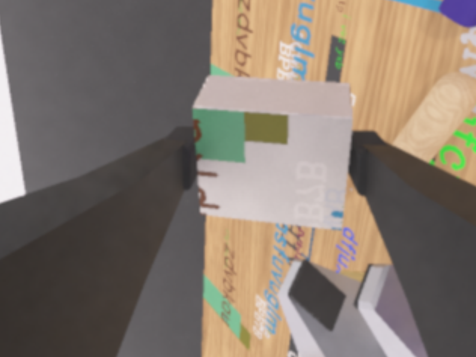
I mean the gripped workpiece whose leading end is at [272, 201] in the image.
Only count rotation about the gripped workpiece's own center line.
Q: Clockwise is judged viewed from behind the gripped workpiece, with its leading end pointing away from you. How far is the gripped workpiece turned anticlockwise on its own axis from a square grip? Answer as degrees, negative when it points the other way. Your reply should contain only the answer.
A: -5.8
